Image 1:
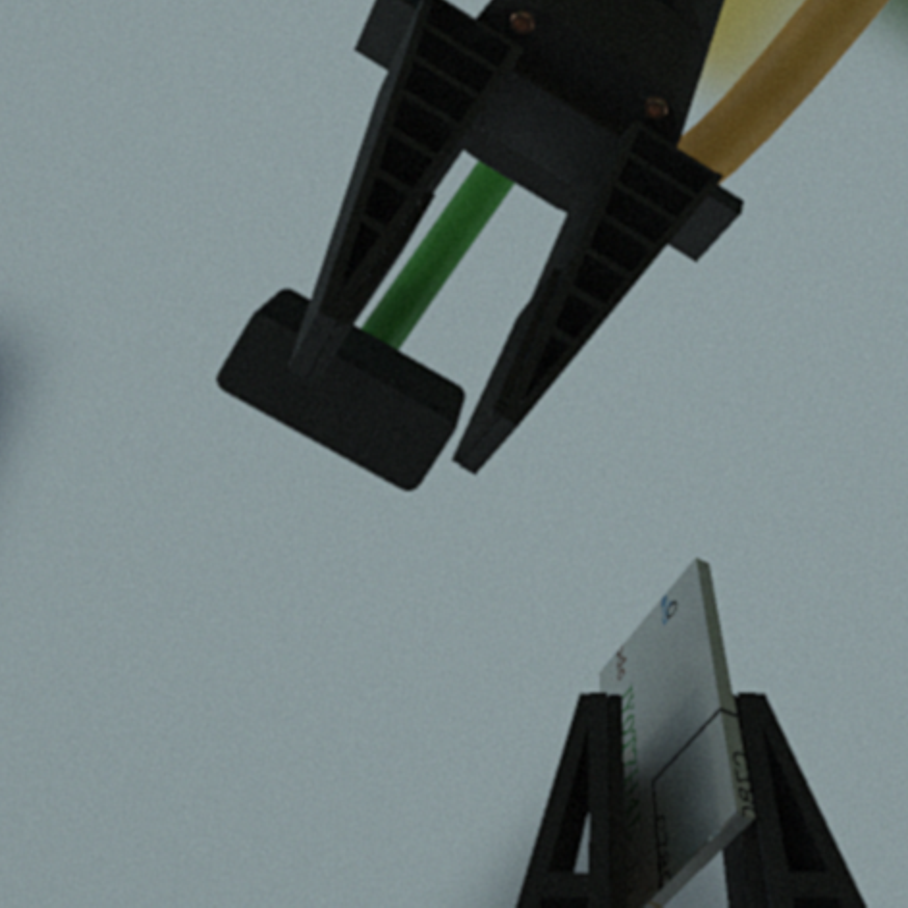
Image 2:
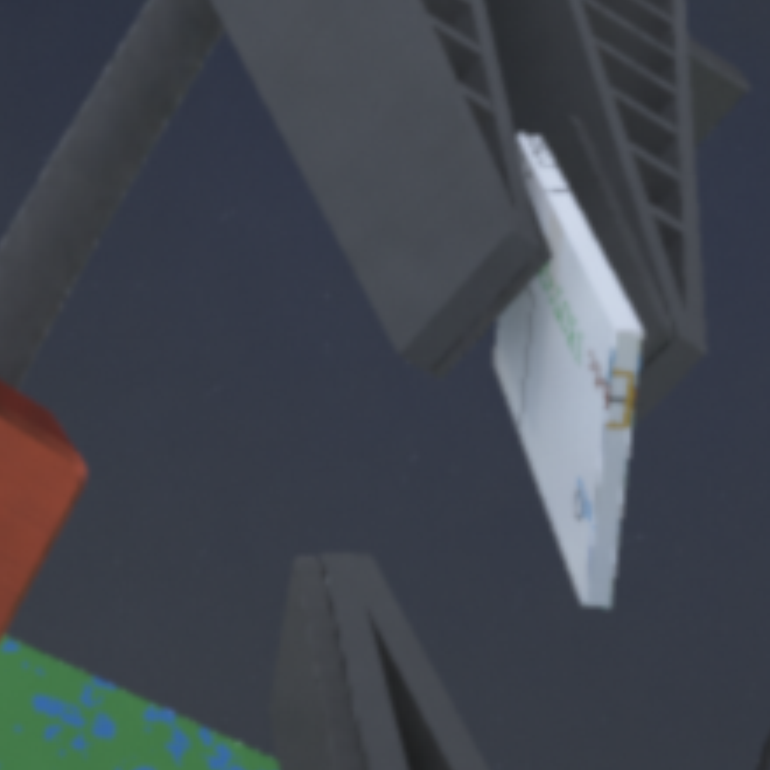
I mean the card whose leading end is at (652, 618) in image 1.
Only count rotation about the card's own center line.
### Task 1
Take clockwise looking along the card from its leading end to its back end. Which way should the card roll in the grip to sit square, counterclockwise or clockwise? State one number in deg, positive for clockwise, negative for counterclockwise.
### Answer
31
